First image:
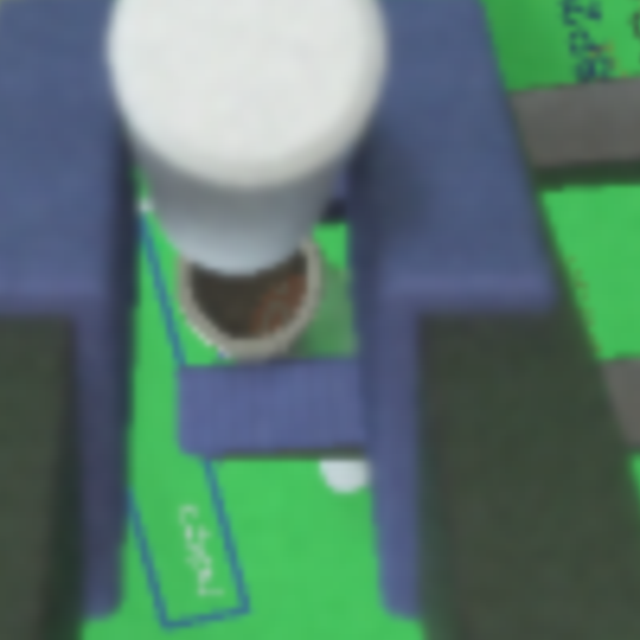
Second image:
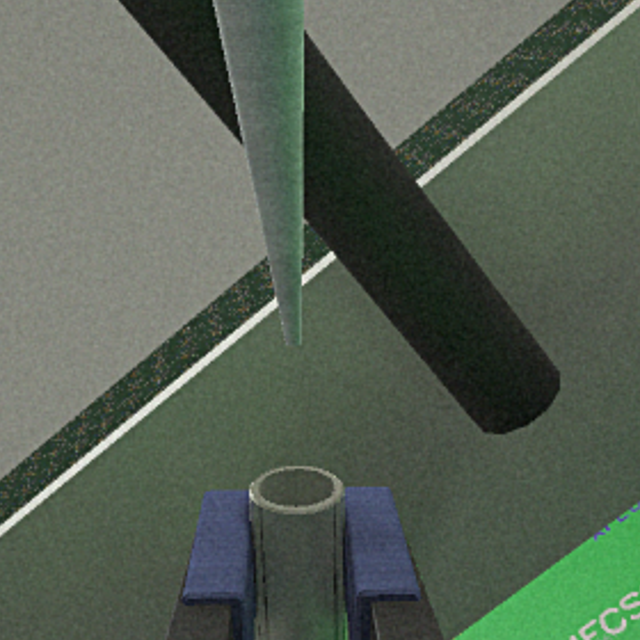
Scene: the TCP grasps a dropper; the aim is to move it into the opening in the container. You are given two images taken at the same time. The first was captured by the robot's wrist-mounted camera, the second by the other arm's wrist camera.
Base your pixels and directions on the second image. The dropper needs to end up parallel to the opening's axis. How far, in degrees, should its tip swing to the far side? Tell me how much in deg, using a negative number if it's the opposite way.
-7.8

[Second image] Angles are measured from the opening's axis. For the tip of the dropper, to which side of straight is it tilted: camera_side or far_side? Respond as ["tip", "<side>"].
["tip", "far_side"]

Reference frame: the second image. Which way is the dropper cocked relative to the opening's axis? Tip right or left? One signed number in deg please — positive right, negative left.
3.4

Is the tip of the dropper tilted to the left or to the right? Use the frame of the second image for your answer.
The tip is tilted to the right.

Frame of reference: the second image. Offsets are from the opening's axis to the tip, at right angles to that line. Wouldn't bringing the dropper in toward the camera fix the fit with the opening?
No

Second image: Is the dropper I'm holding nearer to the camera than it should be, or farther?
It's nearer than it should be.
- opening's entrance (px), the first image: [248, 276]
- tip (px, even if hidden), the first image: [231, 238]
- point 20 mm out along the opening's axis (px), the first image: [220, 249]
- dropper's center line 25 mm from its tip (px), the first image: [233, 211]
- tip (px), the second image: [293, 343]
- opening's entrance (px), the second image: [296, 487]
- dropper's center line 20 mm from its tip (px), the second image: [280, 211]
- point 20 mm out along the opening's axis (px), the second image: [292, 367]
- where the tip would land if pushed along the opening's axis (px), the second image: [298, 492]
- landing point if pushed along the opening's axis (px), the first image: [264, 271]

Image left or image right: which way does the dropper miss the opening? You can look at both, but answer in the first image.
Image right

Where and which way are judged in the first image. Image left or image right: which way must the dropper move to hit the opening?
Image left
